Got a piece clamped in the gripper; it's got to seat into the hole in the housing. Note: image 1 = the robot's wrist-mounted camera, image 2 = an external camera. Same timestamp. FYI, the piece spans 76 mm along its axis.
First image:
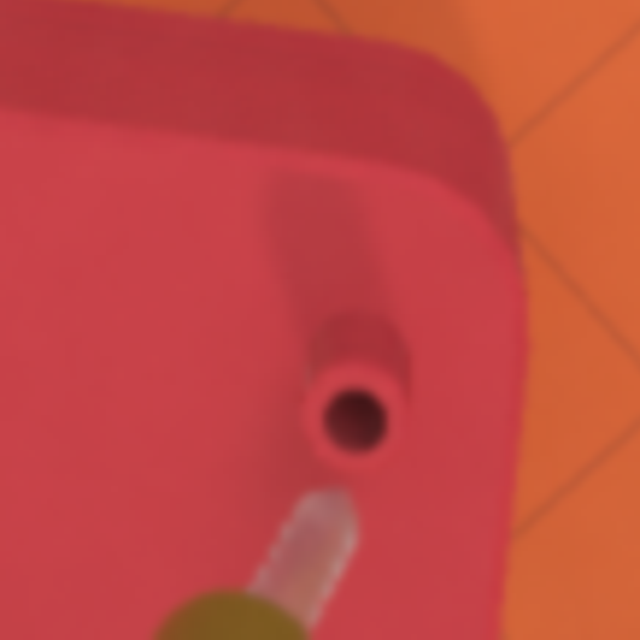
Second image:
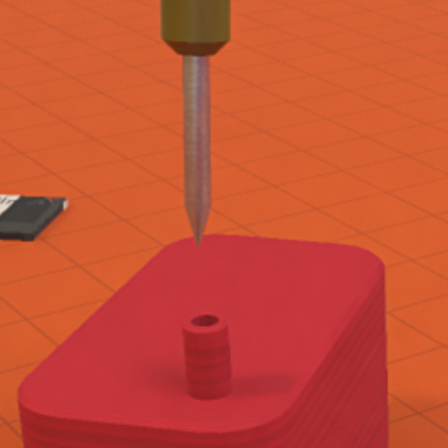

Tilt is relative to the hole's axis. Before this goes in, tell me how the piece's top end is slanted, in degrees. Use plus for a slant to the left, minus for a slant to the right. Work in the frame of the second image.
-3°
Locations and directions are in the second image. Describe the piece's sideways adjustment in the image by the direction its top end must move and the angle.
Left, 3°
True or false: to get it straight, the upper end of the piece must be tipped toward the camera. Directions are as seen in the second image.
True
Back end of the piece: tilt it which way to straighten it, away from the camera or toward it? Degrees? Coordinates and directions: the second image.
Toward the camera, 9°
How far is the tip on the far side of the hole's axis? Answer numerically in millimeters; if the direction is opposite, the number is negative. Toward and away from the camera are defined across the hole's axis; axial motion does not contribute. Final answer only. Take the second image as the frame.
0.5
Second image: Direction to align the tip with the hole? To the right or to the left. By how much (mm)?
0.1 mm right
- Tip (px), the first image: (344, 492)
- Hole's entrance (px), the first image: (355, 421)
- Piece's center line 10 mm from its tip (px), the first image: (309, 555)
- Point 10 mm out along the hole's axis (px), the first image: (352, 481)
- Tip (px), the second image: (198, 245)
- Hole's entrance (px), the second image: (205, 320)
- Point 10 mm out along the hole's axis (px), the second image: (200, 253)
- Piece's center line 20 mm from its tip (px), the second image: (196, 97)
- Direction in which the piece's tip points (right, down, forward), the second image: [-0.04, 0.97, 0.25]
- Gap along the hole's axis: 11.1 mm
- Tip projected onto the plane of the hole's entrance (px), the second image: (203, 319)
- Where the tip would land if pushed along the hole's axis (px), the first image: (348, 425)
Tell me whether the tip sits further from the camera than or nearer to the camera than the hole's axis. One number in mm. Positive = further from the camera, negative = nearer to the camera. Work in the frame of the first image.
0.3
